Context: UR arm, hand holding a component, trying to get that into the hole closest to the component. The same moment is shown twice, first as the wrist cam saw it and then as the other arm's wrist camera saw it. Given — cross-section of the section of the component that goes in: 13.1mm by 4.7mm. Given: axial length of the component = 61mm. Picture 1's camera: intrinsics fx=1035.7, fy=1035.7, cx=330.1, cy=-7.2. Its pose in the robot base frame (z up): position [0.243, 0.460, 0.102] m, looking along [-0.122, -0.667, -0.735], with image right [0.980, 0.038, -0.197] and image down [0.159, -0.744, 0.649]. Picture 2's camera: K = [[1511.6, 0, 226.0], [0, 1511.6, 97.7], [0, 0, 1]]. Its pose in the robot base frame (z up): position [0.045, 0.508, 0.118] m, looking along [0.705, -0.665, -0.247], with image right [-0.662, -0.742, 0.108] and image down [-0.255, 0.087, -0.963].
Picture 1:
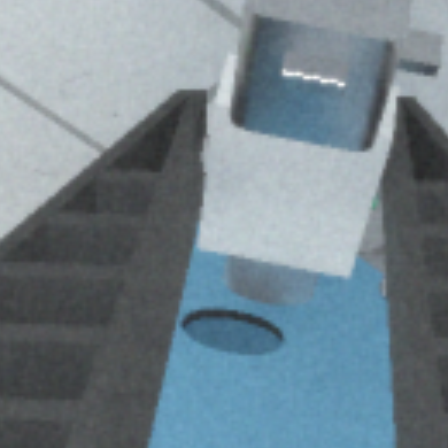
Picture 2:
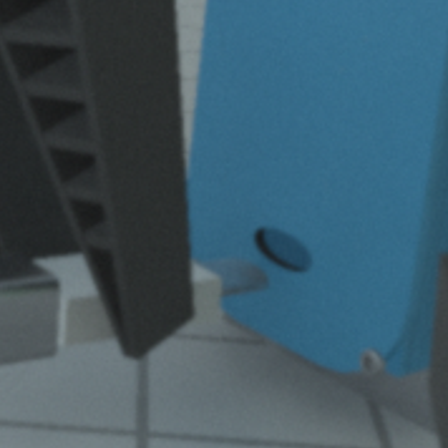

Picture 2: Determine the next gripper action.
Swing the component's rear end 4° toward the bottom of the picture and 6° toward the viewer, pivoting on its tip. Turn it 4° clockwise, as seen from its rear end. Move the component 3 mm toward the top of the picture and 6 mm toward the viewer. Then push it straight in.

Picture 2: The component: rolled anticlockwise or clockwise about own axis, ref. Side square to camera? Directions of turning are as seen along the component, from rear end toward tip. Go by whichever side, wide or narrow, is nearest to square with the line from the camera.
clockwise

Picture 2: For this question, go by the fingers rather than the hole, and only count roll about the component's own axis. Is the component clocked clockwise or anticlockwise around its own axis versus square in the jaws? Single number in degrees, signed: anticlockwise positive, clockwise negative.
-6
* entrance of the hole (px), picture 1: (232, 331)
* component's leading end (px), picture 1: (267, 289)
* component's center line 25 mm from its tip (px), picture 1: (289, 186)
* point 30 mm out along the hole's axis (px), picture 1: (226, 202)
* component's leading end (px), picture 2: (248, 273)
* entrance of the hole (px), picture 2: (282, 249)
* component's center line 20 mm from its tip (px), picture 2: (153, 287)
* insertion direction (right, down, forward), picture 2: [0.74, -0.09, 0.67]
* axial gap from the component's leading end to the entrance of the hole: 4 mm
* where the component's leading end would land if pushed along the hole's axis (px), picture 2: (264, 270)
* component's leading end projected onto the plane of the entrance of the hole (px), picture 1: (267, 304)

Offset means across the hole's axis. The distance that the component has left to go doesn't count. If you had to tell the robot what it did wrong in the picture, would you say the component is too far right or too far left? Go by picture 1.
I'd say it's too far right.

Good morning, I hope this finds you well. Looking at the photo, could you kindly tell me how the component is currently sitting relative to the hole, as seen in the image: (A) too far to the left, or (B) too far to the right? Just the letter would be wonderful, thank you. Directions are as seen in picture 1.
B
